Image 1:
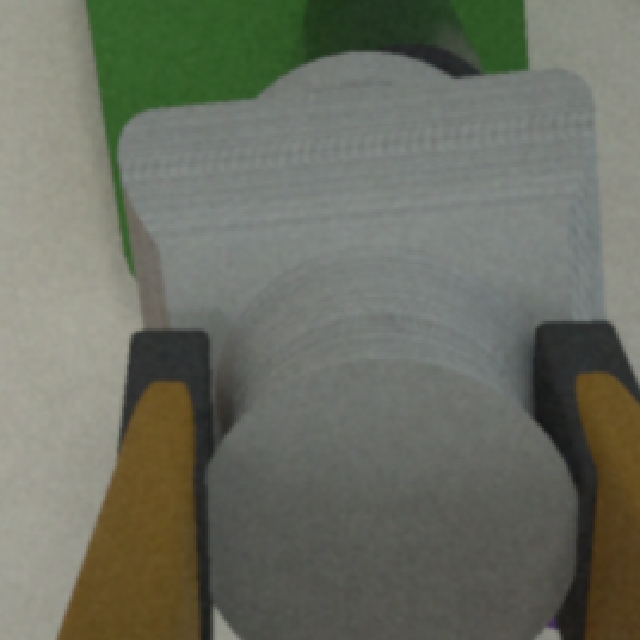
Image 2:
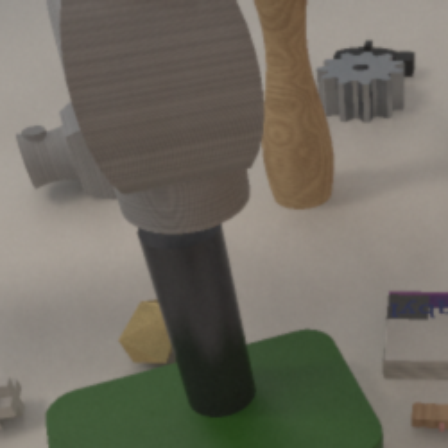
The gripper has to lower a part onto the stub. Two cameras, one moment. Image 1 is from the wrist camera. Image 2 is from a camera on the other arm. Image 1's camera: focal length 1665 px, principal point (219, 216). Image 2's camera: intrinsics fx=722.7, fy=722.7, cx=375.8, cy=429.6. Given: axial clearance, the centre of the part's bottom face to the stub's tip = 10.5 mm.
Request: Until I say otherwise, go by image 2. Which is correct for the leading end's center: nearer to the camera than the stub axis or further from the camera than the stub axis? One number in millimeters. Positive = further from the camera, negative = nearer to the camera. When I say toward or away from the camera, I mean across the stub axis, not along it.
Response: -5.7
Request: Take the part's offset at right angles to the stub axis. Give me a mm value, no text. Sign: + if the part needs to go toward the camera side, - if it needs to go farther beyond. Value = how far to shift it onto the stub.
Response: -5.7
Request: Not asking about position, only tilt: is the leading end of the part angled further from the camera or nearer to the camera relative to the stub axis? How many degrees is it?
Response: Further, 2°
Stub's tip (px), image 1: (407, 137)
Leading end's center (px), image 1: (364, 194)
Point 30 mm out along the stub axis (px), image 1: (429, 218)
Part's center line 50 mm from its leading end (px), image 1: (375, 375)
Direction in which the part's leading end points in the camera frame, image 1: [0.06, -0.33, 0.94]
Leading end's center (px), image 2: (186, 198)
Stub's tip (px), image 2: (179, 226)
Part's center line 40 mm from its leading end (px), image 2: (147, 34)
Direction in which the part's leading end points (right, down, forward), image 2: [0.02, 0.67, 0.74]
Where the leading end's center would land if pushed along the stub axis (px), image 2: (195, 234)
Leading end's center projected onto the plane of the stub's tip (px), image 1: (360, 167)
